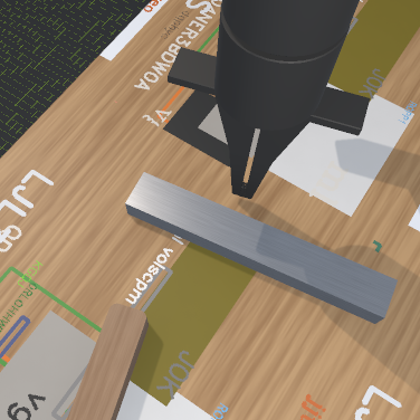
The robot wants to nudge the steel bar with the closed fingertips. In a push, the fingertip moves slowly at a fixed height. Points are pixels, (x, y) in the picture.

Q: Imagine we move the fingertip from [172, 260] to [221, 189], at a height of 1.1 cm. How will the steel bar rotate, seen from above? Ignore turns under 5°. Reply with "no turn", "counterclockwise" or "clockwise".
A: clockwise
